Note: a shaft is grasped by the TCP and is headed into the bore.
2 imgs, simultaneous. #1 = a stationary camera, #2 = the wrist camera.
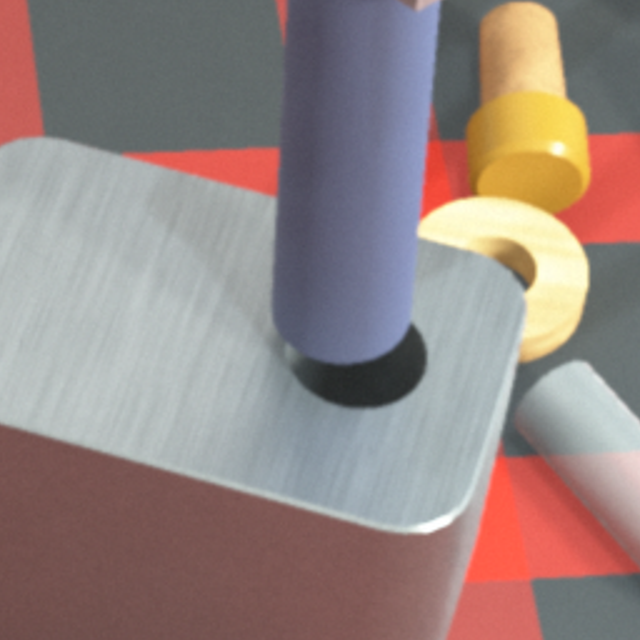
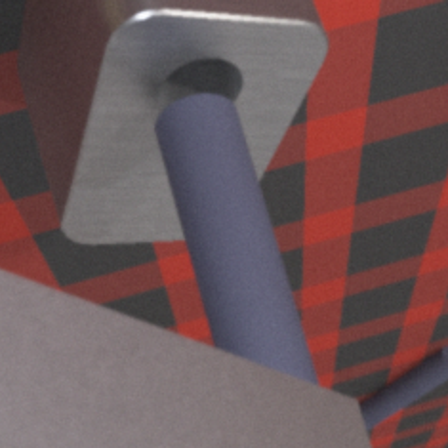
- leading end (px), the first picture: (341, 309)
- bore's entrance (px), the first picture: (356, 352)
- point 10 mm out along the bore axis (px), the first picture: (366, 297)
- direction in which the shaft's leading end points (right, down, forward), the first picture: [0.00, 0.63, 0.78]
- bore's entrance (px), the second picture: (201, 90)
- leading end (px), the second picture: (196, 121)
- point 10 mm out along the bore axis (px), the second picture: (216, 134)
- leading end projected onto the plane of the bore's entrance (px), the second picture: (189, 101)
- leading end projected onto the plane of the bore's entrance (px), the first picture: (336, 336)

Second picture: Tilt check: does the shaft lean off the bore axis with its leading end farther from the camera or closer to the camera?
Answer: closer

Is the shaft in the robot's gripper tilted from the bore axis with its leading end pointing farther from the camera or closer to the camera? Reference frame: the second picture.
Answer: closer

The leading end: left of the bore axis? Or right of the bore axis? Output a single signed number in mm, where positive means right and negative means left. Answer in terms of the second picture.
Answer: -2.8

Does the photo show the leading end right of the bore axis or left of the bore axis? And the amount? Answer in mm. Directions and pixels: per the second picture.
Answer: left, 2.8 mm

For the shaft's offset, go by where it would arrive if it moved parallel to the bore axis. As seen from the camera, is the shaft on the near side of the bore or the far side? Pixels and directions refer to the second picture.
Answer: far

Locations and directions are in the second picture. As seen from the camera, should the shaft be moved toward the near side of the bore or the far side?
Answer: near

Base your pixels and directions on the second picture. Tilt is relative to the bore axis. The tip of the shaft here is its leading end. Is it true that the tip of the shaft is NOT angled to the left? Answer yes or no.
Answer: yes

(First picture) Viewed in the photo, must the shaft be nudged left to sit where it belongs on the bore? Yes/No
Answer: No

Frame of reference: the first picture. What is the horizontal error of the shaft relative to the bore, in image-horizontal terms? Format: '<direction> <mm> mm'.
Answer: left 2.6 mm
